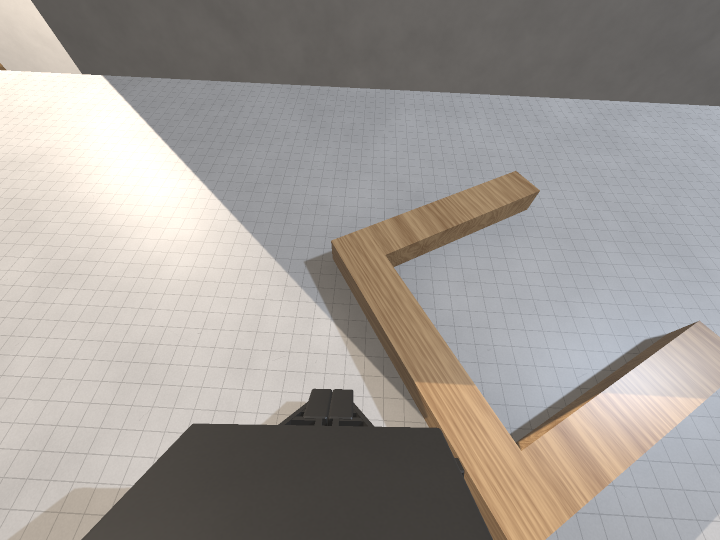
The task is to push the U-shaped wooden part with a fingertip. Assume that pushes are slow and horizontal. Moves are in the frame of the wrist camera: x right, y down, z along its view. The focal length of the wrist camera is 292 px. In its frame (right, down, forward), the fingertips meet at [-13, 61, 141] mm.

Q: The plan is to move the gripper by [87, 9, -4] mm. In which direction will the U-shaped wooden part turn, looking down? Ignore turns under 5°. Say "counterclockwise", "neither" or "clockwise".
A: counterclockwise

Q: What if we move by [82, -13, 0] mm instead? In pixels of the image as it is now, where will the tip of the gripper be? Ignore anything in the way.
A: [501, 368]
